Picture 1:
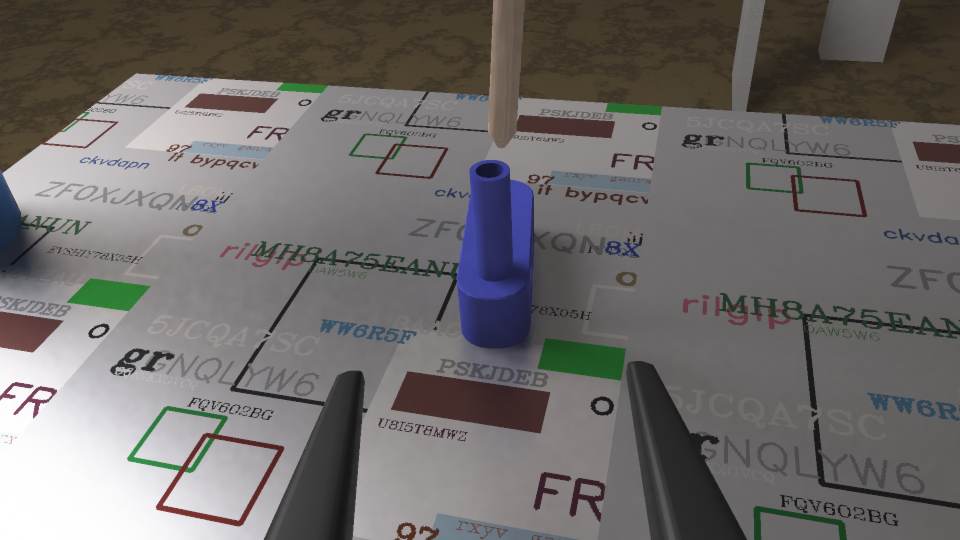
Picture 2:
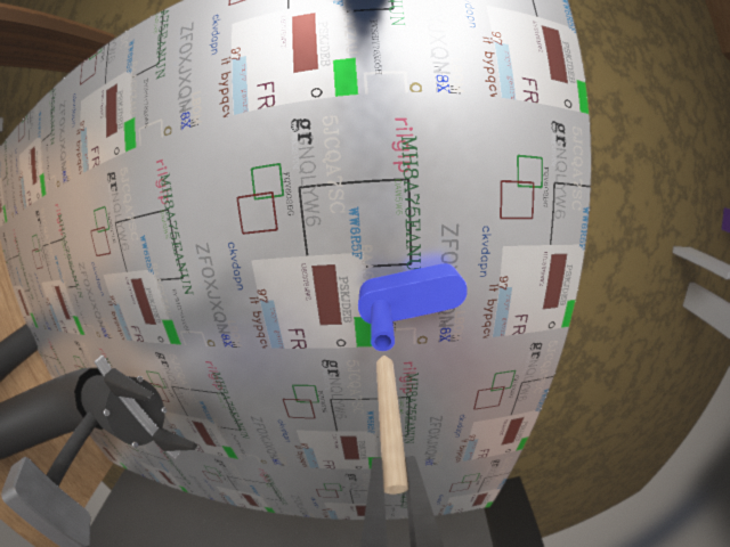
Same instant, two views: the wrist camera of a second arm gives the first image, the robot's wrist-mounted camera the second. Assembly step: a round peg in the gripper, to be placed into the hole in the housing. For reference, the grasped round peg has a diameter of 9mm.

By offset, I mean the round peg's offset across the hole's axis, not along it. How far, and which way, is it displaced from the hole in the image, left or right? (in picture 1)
4 mm right

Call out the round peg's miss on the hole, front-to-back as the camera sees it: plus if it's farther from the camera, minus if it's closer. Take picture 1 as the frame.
-1 mm

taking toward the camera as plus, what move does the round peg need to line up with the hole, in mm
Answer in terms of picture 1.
-1 mm
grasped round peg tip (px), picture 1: [501, 146]
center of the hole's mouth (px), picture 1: [489, 170]
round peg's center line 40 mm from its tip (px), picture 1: [507, 23]
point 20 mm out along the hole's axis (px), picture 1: [486, 115]
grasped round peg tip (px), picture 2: [384, 357]
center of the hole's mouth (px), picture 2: [383, 341]
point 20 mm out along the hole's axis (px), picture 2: [384, 363]
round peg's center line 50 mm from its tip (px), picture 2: [391, 434]
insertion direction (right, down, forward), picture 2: [0.03, -0.35, 0.93]
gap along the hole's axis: 9 mm
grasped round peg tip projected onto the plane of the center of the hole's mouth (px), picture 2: [383, 347]
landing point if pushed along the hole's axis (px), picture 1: [502, 171]
